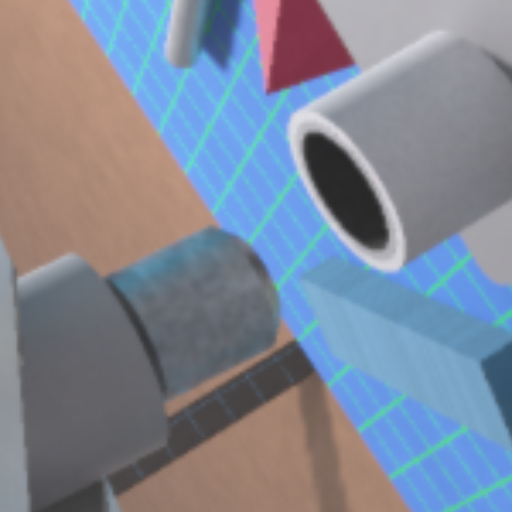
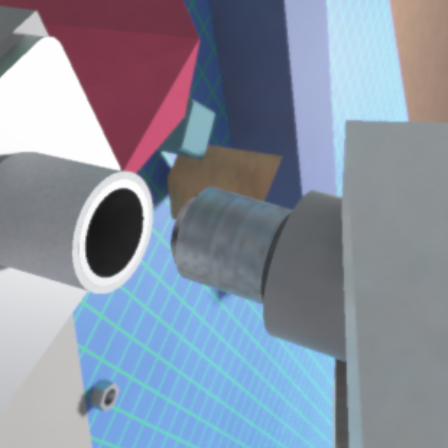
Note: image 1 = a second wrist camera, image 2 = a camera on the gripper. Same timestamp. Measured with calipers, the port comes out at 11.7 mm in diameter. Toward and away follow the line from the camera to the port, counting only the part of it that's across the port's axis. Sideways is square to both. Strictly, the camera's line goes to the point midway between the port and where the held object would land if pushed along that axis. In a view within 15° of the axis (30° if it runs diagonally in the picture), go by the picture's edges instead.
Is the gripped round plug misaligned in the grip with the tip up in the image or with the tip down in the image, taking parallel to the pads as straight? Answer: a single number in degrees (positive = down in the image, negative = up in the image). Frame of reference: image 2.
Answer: -4

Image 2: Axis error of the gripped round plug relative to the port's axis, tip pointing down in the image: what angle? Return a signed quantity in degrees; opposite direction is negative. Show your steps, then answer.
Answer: Tip at (188, 229)
10 mm back along its center line: (264, 252)
If it were straight, that would be at (264, 247)
The difference has a component of 4.8 px down in the image
At about 8.81 px/mm, that's 4.8 / 8.81 = 0.5 mm
Its back end leans asin(0.5 / 10) = 3° that way, so its tip points up in the image
Answer: -3

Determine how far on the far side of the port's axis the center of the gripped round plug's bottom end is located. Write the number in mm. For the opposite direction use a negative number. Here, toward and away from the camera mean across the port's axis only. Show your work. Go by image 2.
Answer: Image 2: tip at (188, 229), port at (115, 232)
Image 1: tip at (255, 278), port at (344, 190)
Let g be the gap along the axis, d the offset away from image 2's camera, and s the offset downward in image 2
s ≈ -2.6 mm
In image 2 it looks 7.9 mm out along the axis: 0.82 g + 0.57 d + 0.01 s = 7.9
In image 1 it looks 2.4 mm across the axis (down is positive): -0.89 d - 0.45 s = 2.4
Solving: g = 10.6 mm, d = -1.4 mm
Answer: -1.4
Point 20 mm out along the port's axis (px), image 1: (153, 304)
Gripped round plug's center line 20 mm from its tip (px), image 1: (51, 380)
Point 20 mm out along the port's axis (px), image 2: (258, 269)
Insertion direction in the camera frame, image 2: [-0.92, -0.19, 0.33]
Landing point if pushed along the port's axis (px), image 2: (115, 211)
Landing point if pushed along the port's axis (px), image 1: (354, 218)
